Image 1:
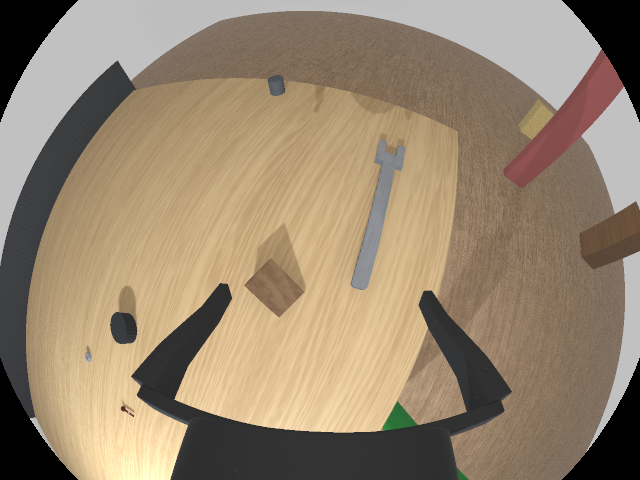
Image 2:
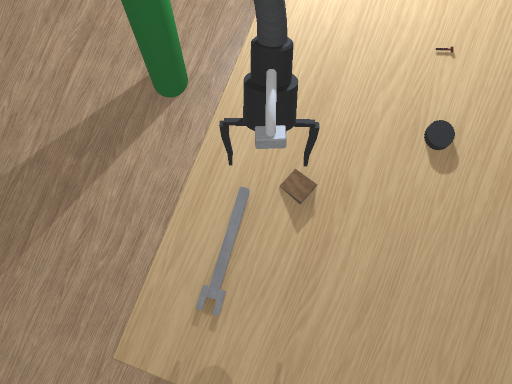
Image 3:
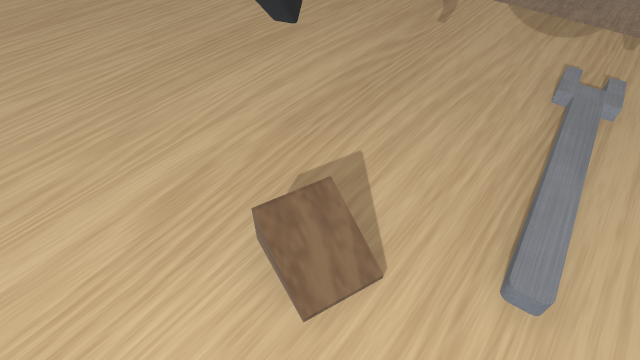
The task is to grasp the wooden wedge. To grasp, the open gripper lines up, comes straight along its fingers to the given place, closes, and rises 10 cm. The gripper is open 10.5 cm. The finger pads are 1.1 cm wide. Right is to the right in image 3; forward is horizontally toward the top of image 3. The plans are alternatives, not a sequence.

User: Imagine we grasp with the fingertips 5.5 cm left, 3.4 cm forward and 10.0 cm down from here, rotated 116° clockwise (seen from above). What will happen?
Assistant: It's held firmly, and lifts cleanly.

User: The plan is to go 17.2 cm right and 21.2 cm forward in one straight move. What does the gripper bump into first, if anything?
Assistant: Nothing

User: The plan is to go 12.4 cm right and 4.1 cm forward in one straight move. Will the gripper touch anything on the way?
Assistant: No.

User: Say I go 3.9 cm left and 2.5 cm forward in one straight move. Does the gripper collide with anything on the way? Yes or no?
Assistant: No
